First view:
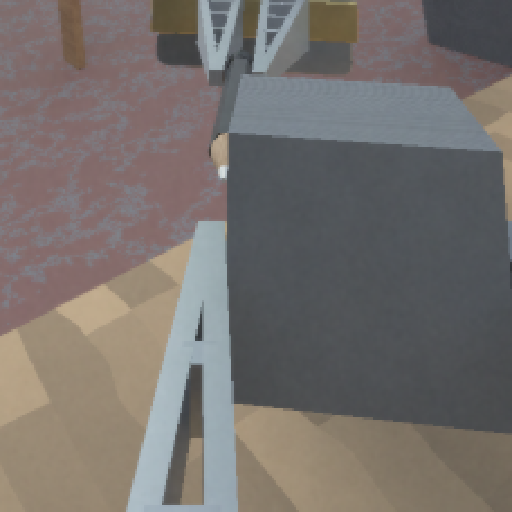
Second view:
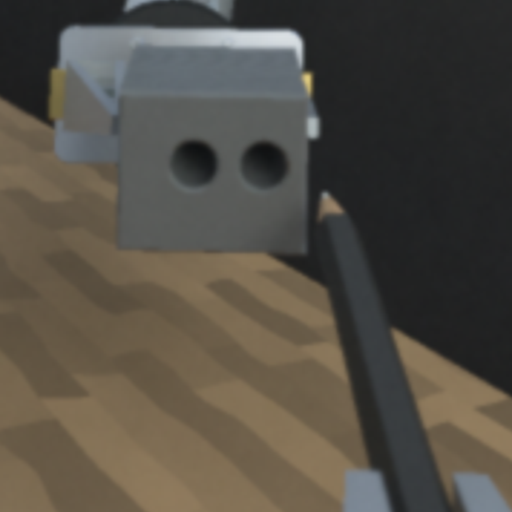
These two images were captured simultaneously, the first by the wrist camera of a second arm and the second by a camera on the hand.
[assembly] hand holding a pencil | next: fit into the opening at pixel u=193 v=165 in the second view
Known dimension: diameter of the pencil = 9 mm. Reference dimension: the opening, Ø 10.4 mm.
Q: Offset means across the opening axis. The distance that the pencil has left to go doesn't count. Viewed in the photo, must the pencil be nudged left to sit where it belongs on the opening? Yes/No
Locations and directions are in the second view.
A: Yes
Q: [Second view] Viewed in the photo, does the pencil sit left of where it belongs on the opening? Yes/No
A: No
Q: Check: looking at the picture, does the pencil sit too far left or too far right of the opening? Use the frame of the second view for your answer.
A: Too far right
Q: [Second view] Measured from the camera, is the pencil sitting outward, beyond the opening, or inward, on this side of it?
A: Outward
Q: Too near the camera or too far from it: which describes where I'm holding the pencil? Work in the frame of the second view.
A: Too far from it.
